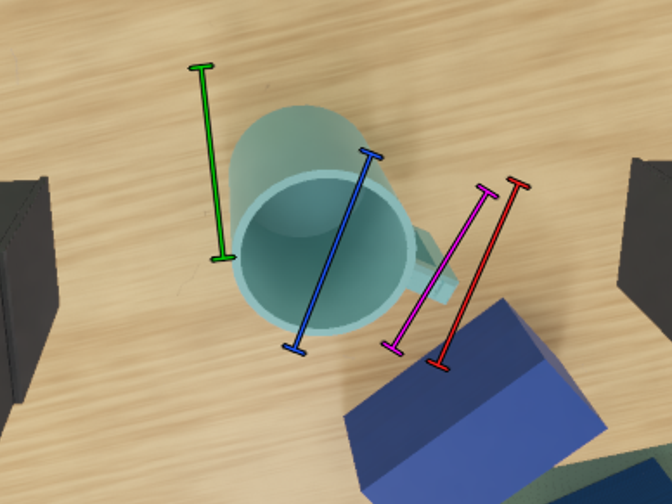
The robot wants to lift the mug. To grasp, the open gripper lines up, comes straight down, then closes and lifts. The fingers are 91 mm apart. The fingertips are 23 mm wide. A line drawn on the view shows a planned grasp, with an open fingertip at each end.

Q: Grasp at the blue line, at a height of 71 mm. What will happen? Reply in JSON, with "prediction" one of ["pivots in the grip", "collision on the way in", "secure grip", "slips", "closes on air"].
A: {"prediction": "secure grip"}
